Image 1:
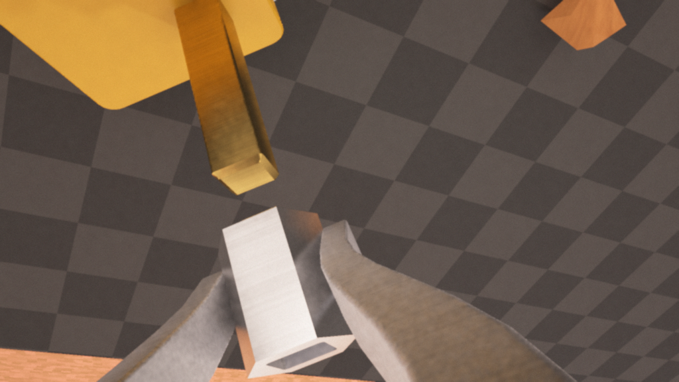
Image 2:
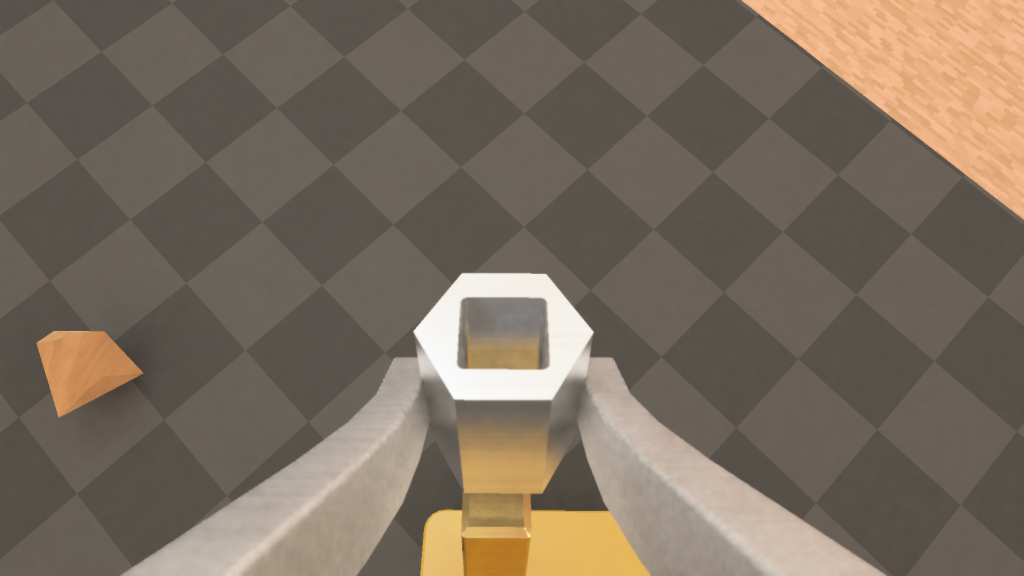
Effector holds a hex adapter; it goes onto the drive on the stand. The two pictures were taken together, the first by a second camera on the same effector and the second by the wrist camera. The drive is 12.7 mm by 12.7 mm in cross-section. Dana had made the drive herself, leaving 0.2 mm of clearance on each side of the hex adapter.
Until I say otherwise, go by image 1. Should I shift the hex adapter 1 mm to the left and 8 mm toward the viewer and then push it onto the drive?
Yes. It's already straight, so go ahead.
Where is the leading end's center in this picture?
[267, 233]
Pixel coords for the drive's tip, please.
[248, 179]
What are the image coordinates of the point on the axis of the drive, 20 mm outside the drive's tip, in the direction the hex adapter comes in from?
[268, 255]
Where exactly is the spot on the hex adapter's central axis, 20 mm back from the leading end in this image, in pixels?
[289, 311]
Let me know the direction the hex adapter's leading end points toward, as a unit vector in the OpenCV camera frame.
[-0.32, -0.84, 0.45]
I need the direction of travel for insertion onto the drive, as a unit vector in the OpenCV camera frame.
[-0.30, -0.85, 0.43]
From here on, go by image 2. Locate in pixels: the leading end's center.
[503, 433]
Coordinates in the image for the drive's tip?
[496, 500]
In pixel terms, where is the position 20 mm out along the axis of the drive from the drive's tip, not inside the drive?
[498, 448]
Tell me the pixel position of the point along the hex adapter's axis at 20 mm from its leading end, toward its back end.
[503, 371]
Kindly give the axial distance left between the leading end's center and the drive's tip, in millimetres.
11
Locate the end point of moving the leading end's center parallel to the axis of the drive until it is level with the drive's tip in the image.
[502, 463]
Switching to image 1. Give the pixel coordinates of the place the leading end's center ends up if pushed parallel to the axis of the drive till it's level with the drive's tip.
[256, 192]
